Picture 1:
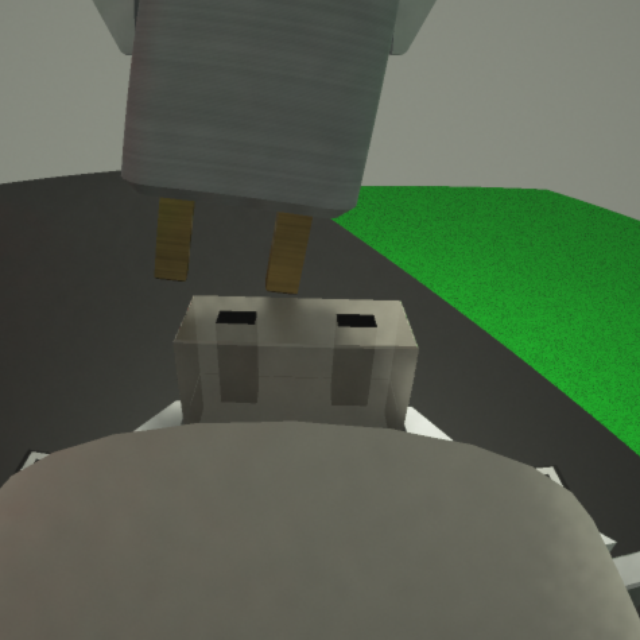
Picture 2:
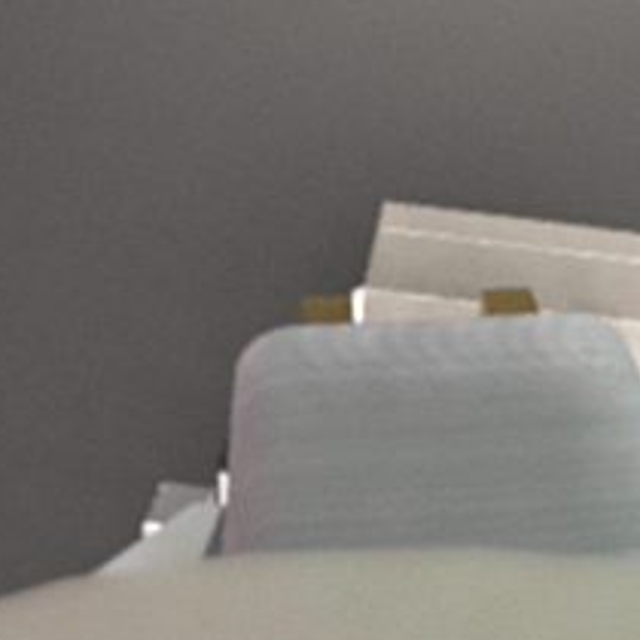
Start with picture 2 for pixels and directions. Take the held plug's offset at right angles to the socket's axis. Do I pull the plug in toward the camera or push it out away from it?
Push it out away from the camera, 10.3 mm.

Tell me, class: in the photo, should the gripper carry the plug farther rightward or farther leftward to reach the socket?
It should carry it farther rightward.

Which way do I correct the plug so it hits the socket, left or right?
right

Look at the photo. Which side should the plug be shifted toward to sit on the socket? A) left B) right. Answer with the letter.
B

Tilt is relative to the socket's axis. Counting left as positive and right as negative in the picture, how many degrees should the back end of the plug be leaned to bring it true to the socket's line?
9°

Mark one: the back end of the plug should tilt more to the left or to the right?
left

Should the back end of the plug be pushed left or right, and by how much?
Left, 9°

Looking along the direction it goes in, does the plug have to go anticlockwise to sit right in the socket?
No

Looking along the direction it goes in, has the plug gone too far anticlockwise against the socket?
Yes

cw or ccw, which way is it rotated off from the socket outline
ccw
